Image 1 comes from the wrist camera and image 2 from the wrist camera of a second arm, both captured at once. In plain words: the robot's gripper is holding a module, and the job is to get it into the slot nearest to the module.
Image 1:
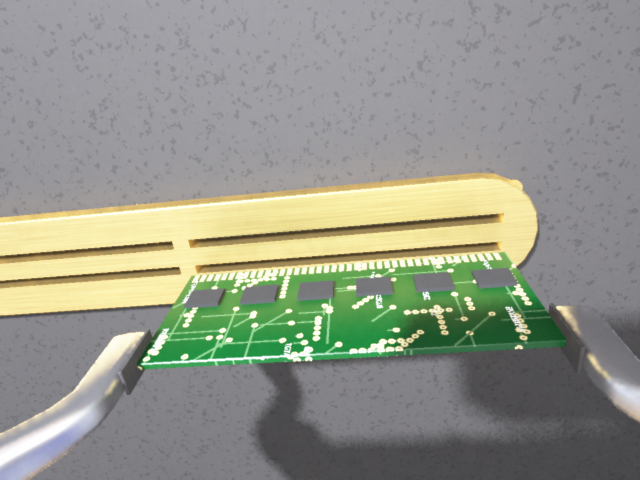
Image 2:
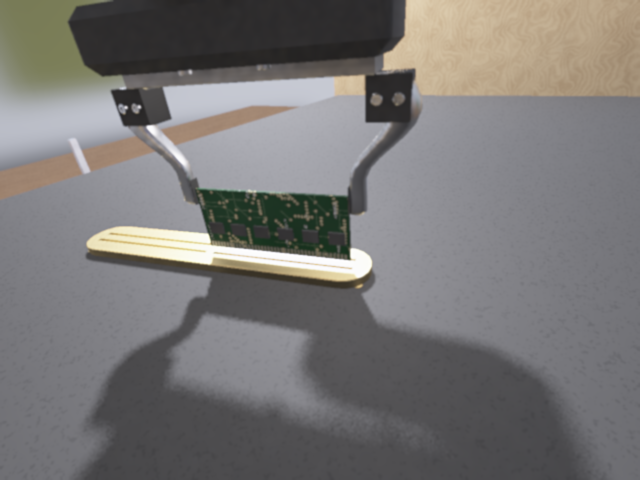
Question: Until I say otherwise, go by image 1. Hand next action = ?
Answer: It's lined up and straight, so guide it straight in.
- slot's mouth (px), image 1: (343, 258)
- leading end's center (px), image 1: (343, 266)
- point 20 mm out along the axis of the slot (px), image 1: (342, 297)
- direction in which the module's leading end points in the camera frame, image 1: [0.06, -0.43, 0.90]
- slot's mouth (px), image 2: (278, 260)
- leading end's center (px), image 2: (277, 252)
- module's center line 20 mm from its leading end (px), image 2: (271, 220)
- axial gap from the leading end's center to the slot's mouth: 4.8 mm
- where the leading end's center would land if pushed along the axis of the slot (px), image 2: (278, 260)
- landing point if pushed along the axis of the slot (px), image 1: (343, 258)
